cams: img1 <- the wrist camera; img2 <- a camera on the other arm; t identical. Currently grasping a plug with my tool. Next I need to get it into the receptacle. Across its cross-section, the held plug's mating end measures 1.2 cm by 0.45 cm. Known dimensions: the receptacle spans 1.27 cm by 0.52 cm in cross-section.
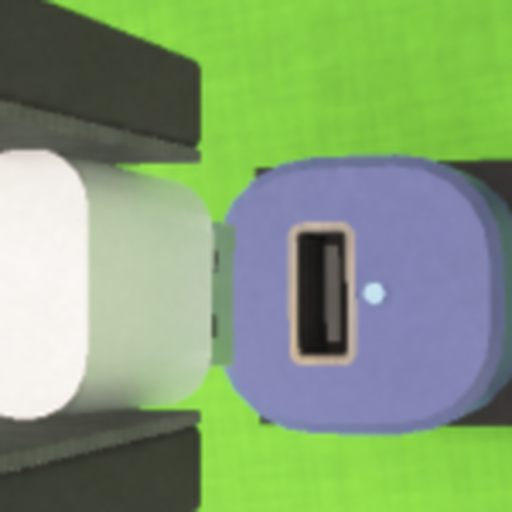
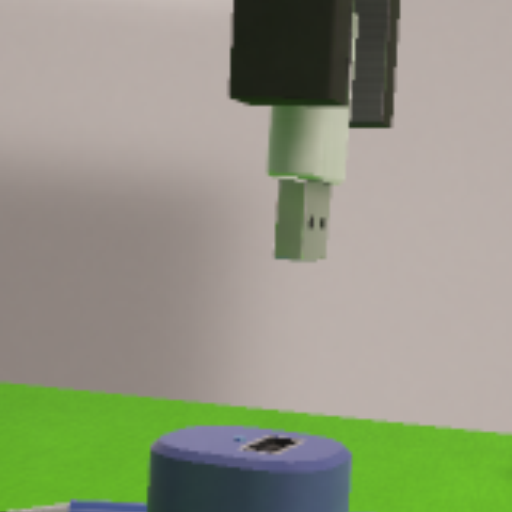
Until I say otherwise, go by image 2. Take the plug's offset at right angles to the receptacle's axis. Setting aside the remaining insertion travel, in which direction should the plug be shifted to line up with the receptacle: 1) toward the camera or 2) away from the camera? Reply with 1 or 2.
2
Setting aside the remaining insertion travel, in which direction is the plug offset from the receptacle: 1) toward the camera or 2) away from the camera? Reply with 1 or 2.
1
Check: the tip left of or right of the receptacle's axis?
right
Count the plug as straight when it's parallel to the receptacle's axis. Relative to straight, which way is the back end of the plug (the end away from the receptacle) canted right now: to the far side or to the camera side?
Camera side
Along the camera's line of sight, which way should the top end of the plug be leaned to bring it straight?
Away from the camera
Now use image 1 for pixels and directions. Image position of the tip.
(209, 295)
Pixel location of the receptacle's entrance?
(322, 294)
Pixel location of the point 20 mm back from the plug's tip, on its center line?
(122, 289)
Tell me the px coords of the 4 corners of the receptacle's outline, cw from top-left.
(296, 231), (346, 230), (348, 357), (298, 357)
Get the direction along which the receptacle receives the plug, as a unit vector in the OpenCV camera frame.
[0.33, 0.00, 0.94]
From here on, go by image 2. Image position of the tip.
(300, 259)
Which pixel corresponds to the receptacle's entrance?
(272, 444)
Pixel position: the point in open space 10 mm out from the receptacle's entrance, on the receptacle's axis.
(277, 381)
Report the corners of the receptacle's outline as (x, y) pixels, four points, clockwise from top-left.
(242, 449), (270, 436), (301, 440), (274, 453)
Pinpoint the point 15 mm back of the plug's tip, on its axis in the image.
(307, 160)
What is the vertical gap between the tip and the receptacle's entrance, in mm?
29.3
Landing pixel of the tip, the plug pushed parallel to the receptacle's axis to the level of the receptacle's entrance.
(286, 446)
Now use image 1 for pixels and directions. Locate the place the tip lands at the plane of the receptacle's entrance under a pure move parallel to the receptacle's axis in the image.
(299, 294)
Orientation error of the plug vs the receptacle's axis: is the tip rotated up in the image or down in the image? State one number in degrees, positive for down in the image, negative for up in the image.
2
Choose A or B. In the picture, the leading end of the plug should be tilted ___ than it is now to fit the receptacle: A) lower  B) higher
B
